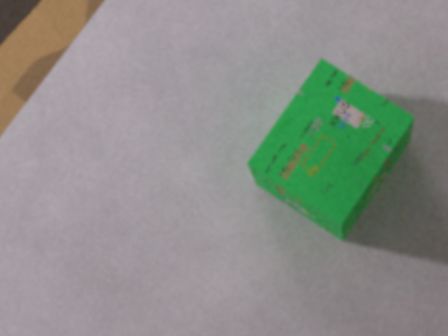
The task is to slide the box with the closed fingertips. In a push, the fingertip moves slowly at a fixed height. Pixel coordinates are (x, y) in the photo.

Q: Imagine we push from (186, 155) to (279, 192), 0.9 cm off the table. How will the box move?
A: It slides, and turns counterclockwise by about 20° (seen from above).
